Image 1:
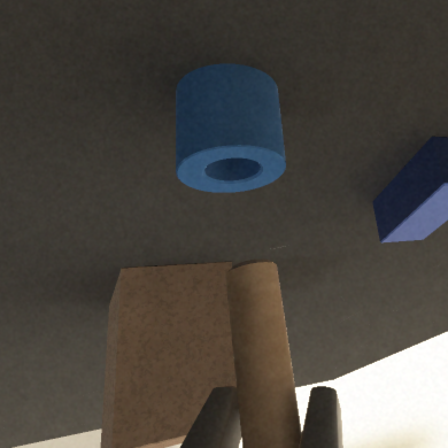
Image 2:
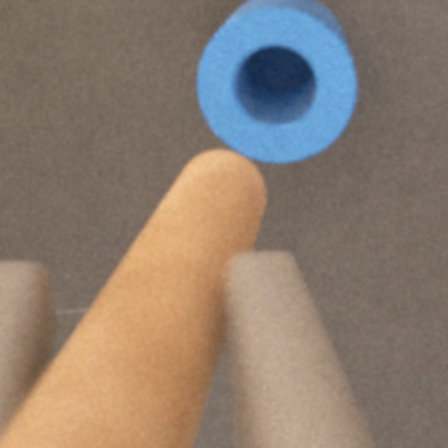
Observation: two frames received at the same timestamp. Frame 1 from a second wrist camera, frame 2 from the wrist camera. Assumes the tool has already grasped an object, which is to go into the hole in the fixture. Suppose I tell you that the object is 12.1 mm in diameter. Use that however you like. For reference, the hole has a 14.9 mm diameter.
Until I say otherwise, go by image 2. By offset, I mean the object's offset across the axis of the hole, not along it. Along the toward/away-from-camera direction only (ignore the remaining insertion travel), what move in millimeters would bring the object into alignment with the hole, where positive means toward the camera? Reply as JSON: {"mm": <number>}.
{"mm": 8}

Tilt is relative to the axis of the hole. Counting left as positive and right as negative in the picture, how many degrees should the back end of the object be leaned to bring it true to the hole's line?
-3°

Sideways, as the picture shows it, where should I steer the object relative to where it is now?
Further right

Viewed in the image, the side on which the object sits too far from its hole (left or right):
Left
